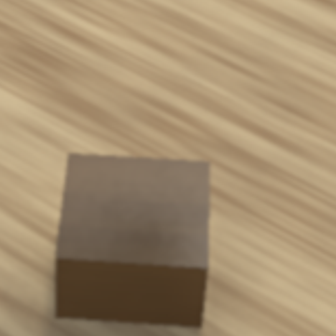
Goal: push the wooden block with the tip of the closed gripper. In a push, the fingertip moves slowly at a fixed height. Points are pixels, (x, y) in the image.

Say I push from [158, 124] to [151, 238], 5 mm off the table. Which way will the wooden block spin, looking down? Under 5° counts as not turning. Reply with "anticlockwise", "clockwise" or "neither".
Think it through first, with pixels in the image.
In the image, it goes mostly down.
The center of mass is at [133, 238]. Projected to the push's height, it's at [132, 257].
The push's line passes right of the center of mass.
Pushing down, right of the center of mass, turns it clockwise.
Answer: clockwise
